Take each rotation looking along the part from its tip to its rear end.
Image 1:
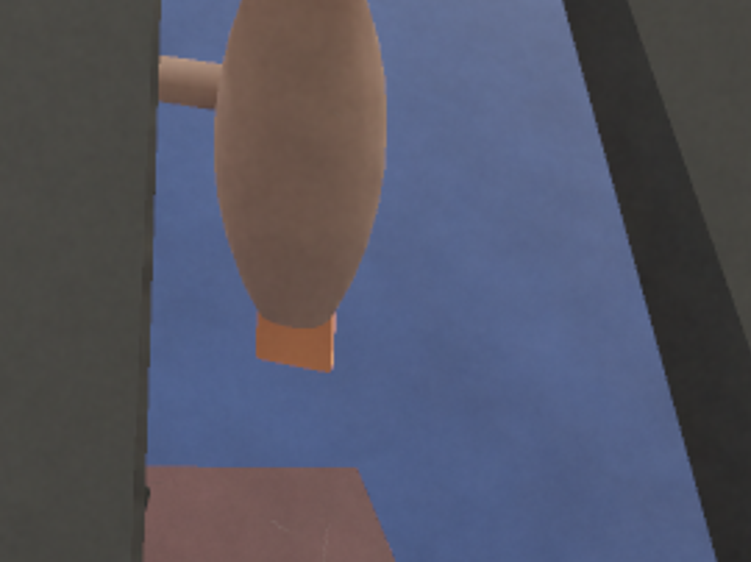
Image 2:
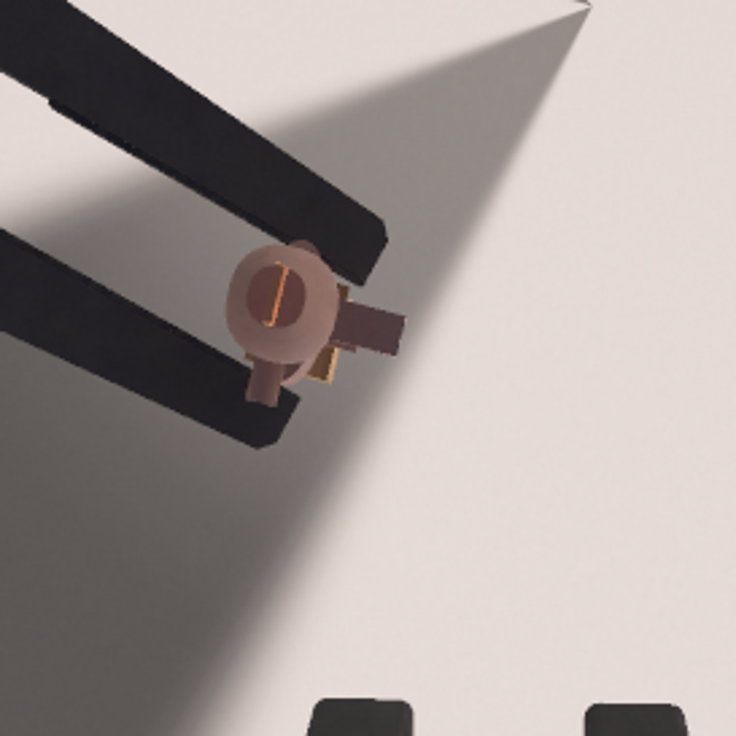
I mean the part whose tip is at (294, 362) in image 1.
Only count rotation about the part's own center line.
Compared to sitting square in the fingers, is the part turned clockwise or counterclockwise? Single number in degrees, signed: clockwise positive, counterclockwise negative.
-15

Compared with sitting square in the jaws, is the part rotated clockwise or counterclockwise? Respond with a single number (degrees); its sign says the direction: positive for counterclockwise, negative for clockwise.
+15
